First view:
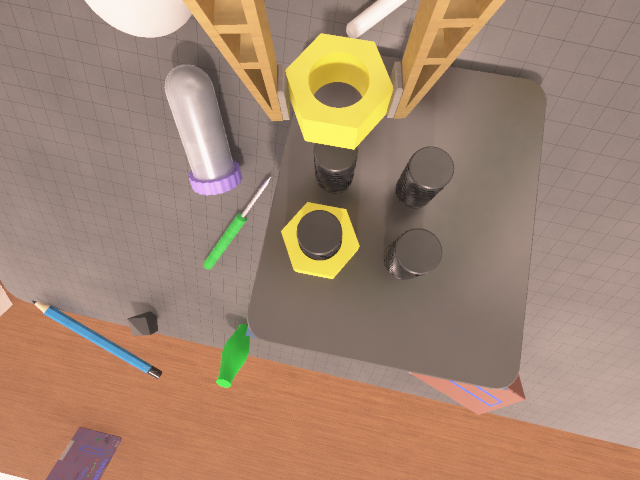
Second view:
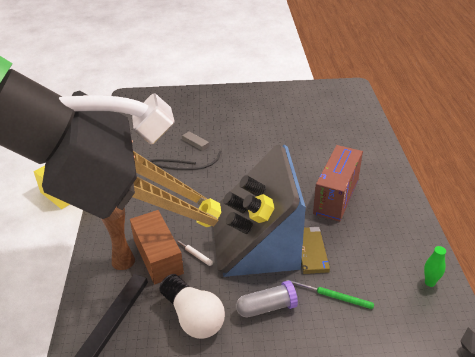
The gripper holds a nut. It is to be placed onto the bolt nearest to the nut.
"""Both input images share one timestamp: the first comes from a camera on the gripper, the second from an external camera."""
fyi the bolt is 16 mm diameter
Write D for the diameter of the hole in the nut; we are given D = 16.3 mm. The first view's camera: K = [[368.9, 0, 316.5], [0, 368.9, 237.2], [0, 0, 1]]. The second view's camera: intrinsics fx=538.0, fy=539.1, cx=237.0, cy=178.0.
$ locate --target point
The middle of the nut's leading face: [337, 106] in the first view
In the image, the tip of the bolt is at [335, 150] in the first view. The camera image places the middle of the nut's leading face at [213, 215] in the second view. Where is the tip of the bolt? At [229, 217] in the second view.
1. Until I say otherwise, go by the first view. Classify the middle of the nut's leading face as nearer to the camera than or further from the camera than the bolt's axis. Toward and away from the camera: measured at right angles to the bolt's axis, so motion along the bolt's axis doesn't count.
further
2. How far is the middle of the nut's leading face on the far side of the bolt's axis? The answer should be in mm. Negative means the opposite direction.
6.3
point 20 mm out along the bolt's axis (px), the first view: [337, 122]
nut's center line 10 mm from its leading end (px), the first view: [338, 87]
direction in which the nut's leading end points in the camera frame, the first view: [0.03, 0.17, 0.98]
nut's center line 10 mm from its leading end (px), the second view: [206, 211]
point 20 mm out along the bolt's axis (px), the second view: [215, 210]
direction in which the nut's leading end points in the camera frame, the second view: [0.77, 0.44, 0.46]
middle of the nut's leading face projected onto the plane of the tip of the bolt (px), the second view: [226, 222]
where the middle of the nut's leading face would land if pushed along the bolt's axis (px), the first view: [335, 133]
